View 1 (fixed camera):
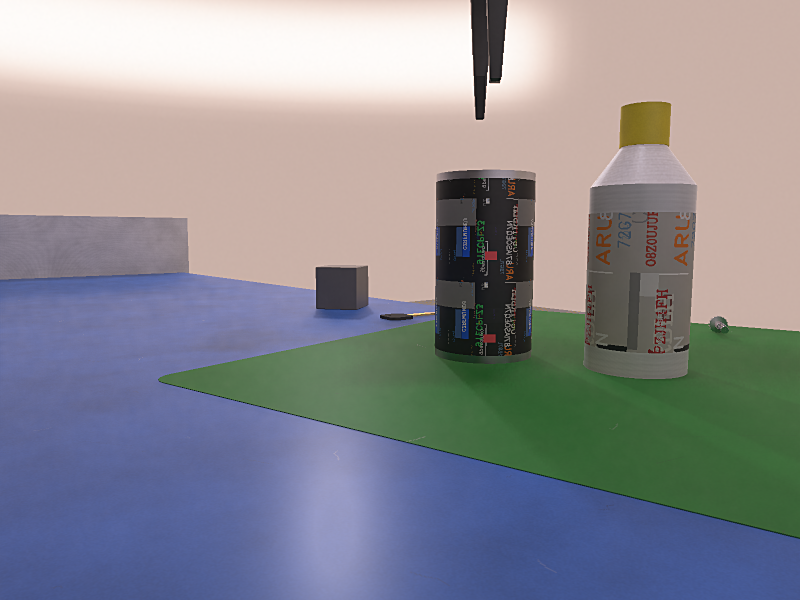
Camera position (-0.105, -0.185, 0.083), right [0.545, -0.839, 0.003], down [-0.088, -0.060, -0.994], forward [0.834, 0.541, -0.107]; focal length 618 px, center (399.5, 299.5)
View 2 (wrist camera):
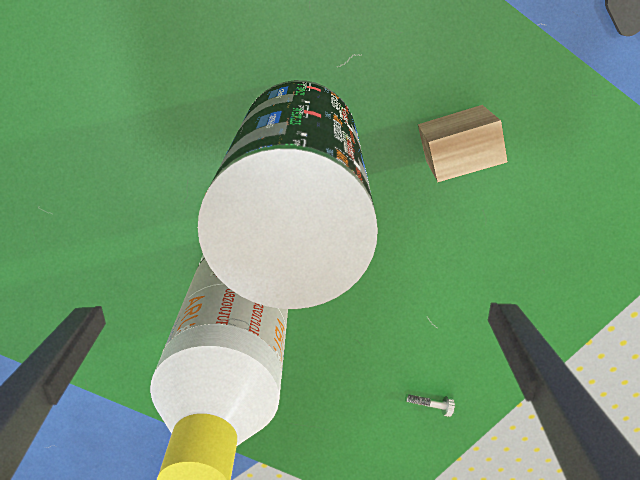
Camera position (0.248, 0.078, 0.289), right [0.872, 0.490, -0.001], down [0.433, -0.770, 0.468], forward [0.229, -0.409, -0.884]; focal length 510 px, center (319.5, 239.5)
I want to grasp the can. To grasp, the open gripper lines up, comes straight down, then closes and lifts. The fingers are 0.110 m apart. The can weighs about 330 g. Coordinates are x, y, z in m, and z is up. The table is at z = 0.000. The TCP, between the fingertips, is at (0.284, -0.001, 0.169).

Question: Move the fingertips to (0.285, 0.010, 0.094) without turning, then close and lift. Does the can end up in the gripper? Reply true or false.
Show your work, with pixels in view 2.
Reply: Open fingertips: (182, 186) and (451, 183)
Their height above the table: 0.094 m
Way in: clear.
The fingers overlap it by 0.028 m from their tips.
Width at the pads: 0.064 m
Once gripped, the pads press on it about 15° from head-on.
Weight: about 330 g
Center of mass: (295, 176), 0.009 m horizontally from the middle of where it's gripped
The pads can hold that.
Answer: true
